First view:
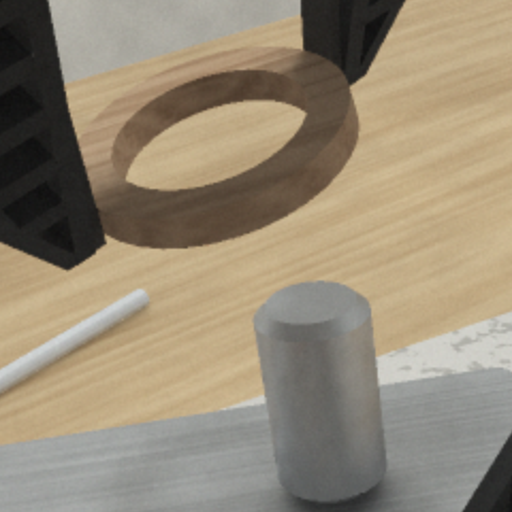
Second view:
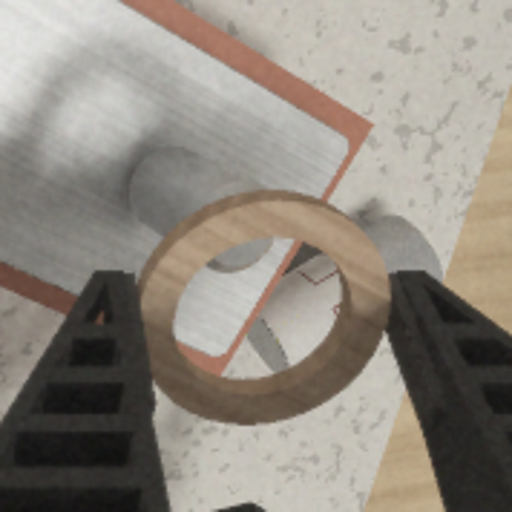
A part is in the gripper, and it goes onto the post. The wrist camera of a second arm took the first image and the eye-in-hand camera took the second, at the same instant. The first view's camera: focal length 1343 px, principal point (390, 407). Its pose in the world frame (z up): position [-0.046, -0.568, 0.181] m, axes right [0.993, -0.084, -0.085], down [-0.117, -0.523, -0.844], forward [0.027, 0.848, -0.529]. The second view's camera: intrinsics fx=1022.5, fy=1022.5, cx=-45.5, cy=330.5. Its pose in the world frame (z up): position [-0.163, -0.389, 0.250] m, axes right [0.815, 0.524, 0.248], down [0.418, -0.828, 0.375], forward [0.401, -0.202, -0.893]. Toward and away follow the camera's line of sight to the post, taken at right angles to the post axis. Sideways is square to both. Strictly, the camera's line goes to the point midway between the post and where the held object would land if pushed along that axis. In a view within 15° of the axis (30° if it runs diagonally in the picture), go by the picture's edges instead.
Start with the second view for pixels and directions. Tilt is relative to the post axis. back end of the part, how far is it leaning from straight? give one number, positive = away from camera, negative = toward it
-10°

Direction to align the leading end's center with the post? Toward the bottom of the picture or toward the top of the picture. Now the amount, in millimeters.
9 mm up

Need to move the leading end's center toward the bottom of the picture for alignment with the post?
no

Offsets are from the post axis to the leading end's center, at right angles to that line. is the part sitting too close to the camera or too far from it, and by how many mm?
too close to the camera, 9 mm

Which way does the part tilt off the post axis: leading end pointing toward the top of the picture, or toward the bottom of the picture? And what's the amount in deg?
12° up

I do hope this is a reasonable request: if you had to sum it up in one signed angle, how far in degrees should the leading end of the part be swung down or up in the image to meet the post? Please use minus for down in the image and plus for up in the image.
-12°

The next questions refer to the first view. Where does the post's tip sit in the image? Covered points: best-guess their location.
(310, 301)

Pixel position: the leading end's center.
(220, 158)

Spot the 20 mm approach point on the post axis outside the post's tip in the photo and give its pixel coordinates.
(294, 179)

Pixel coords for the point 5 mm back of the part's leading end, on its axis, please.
(208, 127)

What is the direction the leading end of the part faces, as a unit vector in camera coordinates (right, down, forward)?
[0.23, 0.69, 0.69]

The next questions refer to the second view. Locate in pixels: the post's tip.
(241, 230)

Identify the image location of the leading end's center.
(254, 305)

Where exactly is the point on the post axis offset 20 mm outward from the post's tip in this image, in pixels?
(300, 264)

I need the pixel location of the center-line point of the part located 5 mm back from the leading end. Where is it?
(262, 319)

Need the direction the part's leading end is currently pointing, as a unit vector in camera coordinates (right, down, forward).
[0.00, -0.46, 0.89]

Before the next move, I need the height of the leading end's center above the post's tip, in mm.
28

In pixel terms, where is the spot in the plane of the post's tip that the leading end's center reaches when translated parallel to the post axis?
(176, 251)

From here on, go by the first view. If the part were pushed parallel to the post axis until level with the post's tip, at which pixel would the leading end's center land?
(249, 338)

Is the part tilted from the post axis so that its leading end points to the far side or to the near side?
far side

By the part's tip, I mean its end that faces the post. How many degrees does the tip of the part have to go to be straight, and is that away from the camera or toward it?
11°, toward the camera
